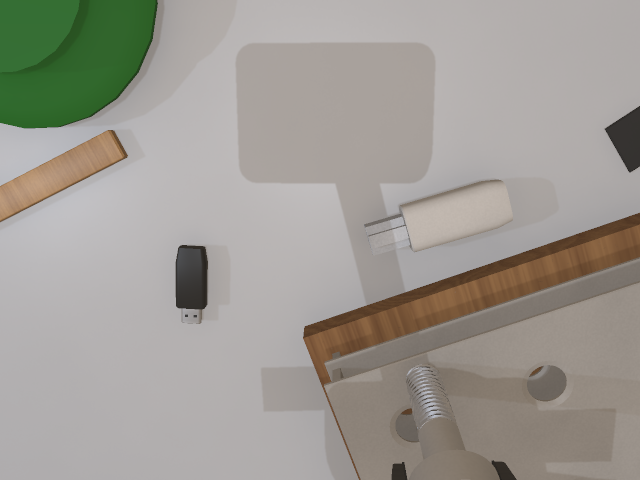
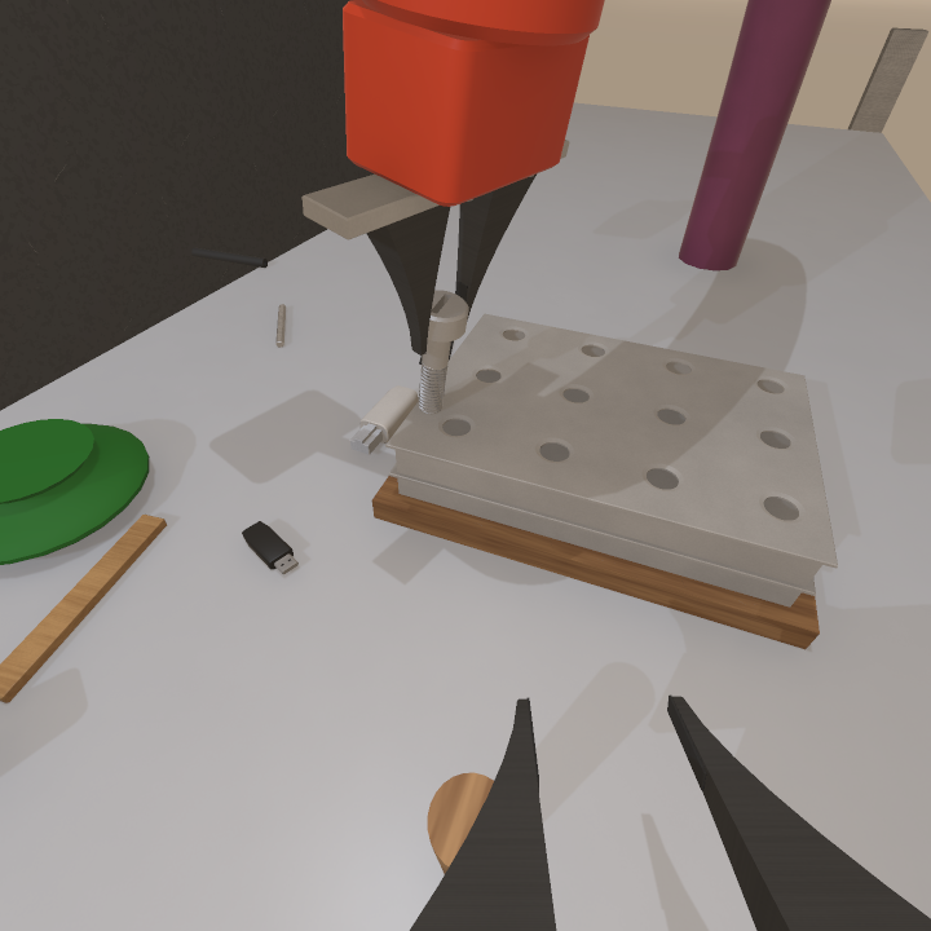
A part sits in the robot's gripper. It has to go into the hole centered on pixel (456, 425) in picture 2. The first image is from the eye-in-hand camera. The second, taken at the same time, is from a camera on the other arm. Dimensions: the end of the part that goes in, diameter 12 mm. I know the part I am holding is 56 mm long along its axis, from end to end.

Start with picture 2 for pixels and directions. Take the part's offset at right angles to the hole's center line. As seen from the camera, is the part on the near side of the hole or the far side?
far
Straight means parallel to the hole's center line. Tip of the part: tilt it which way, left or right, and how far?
6° to the right
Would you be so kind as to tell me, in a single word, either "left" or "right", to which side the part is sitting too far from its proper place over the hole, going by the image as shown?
left
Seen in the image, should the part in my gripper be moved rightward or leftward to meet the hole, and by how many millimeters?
Rightward, 12.5 mm
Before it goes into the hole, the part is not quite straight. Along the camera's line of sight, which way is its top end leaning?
Toward the camera
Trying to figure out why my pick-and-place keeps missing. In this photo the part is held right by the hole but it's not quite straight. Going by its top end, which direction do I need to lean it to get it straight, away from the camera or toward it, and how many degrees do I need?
Away from the camera, 6°
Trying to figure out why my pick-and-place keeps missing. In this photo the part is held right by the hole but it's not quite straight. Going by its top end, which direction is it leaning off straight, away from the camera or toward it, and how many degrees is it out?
Toward the camera, 6°
